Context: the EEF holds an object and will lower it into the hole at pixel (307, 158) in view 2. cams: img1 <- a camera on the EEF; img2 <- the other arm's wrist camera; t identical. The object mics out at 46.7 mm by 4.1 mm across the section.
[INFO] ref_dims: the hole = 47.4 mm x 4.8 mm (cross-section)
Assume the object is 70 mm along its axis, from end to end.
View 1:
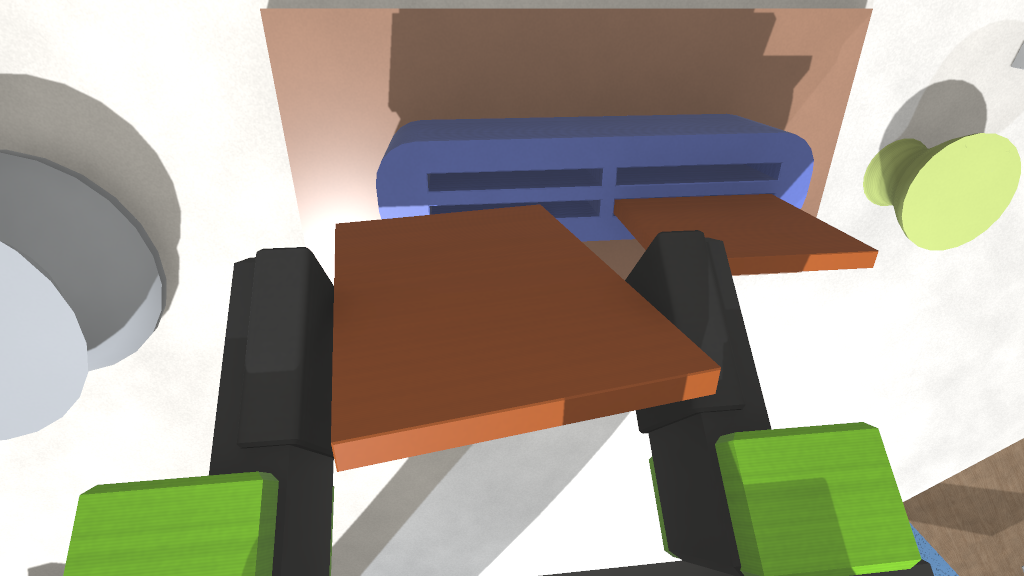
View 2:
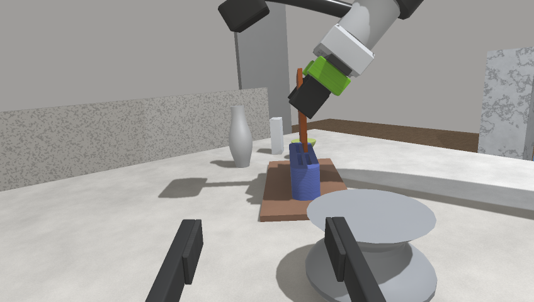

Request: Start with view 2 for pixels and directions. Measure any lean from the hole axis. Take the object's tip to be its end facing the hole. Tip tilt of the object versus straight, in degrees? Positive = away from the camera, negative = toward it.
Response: -10.0°

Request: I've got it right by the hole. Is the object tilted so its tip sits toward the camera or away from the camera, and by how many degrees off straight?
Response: Tip toward the camera, 10.0°

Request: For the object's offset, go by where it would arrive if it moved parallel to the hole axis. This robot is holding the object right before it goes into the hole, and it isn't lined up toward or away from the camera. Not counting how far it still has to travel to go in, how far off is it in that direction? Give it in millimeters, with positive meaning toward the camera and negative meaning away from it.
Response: +20.0 mm

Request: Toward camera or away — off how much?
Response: 20.0 mm toward the camera.

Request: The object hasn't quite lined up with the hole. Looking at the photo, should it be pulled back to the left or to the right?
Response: It should be pulled back to the right.
